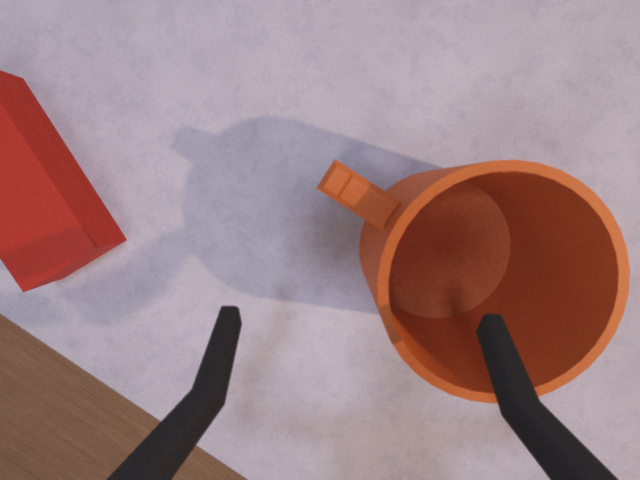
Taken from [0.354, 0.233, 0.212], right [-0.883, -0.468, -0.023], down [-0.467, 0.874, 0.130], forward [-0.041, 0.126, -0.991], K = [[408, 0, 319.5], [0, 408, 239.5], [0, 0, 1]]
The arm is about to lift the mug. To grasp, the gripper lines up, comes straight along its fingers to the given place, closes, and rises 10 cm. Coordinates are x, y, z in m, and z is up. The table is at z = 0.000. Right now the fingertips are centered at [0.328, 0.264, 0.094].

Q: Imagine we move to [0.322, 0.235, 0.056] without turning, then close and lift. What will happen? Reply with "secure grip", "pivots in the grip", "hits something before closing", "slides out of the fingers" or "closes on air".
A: secure grip

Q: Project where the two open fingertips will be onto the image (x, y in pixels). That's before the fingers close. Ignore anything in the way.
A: [308, 228] and [495, 233]

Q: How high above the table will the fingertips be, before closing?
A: 0.056 m

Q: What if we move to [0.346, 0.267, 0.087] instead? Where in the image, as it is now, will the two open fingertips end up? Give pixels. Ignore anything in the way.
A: [189, 290] and [416, 297]

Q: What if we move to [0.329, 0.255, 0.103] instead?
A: [246, 296] and [506, 304]

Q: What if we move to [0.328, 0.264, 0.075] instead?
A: [252, 299] and [459, 305]

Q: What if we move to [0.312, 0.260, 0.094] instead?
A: [294, 329] and [533, 337]

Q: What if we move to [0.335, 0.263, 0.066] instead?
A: [239, 281] and [435, 287]

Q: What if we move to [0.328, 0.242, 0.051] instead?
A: [288, 234] and [468, 239]

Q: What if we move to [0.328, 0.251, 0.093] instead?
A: [261, 277] and [501, 284]

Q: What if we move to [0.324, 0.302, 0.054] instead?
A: [228, 368] and [402, 374]
